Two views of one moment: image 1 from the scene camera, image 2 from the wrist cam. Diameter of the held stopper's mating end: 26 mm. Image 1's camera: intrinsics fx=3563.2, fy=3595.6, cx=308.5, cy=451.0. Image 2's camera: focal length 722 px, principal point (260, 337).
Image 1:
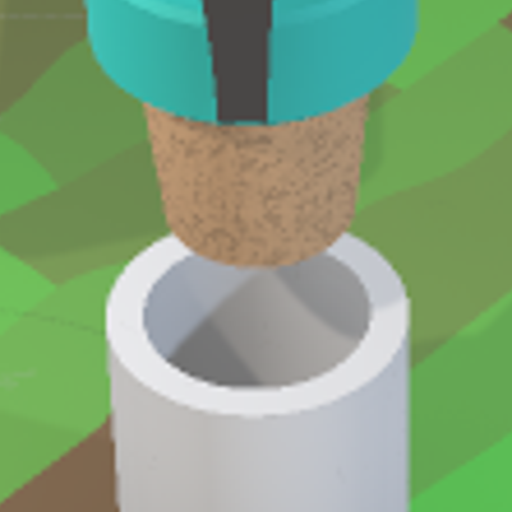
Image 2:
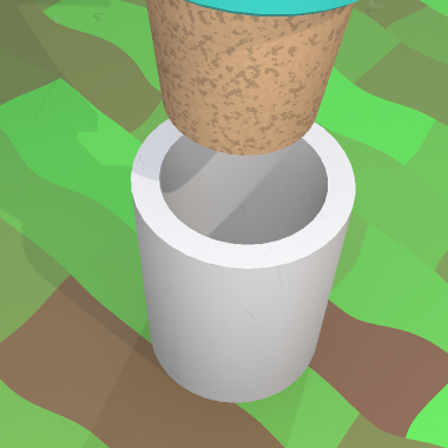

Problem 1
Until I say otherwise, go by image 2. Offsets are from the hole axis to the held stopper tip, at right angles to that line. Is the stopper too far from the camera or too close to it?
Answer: Too far from the camera, by 0.7 mm.
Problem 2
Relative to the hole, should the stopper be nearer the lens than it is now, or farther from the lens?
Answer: Nearer
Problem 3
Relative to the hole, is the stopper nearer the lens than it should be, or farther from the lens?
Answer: Farther
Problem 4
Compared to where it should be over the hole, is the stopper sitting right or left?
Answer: left
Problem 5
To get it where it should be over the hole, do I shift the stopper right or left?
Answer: right
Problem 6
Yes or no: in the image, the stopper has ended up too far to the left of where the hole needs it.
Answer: Yes
